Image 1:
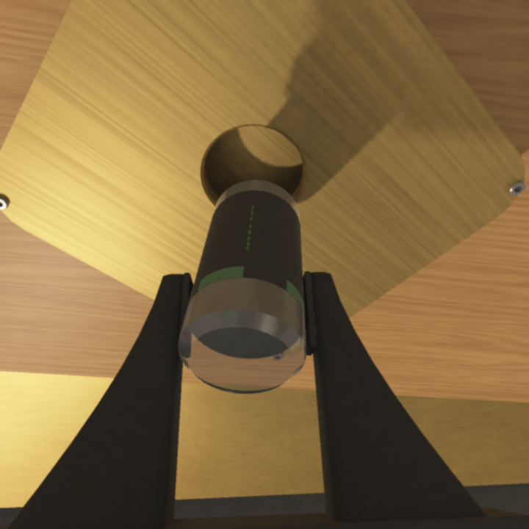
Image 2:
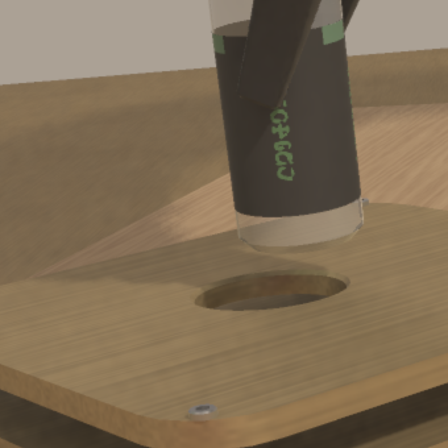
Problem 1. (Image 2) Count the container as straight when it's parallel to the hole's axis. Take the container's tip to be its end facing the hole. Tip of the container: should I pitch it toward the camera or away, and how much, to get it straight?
Toward, 3.1°
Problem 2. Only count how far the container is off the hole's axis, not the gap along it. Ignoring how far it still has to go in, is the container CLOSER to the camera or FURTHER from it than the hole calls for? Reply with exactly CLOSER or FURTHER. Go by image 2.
CLOSER
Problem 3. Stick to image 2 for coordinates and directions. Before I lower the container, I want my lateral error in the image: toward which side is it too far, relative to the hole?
The right.
